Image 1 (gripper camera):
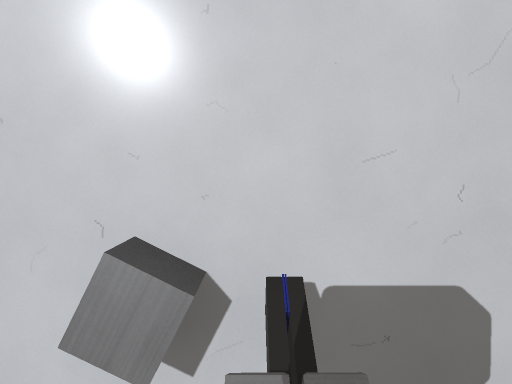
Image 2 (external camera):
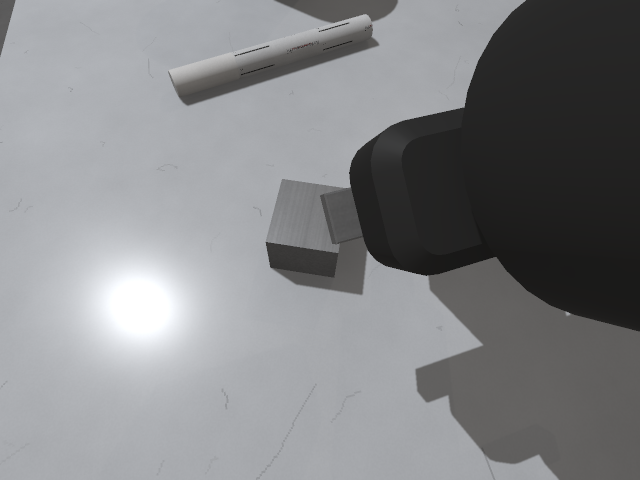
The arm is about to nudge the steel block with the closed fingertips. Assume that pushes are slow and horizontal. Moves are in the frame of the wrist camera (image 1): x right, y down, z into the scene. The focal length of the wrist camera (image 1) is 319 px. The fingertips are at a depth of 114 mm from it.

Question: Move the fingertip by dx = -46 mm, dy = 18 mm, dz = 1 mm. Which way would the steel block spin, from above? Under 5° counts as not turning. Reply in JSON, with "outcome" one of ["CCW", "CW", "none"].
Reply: {"outcome": "CW"}

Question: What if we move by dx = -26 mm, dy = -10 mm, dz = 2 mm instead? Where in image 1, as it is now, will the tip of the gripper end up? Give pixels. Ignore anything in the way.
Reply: [211, 261]
